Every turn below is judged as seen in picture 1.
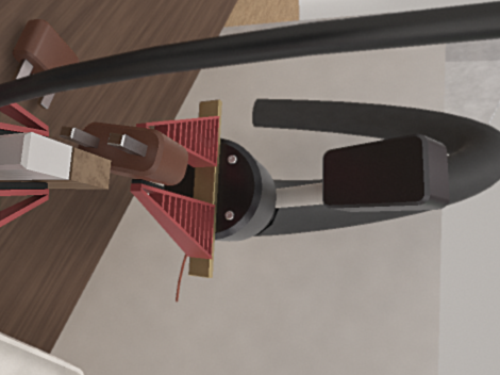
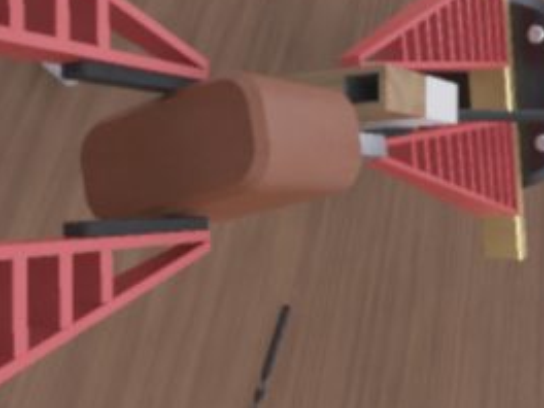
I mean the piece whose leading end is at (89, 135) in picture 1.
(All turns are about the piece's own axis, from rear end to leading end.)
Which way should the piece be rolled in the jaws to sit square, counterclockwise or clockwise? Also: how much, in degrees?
counterclockwise, 10 degrees
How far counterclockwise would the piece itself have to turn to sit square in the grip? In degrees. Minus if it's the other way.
10
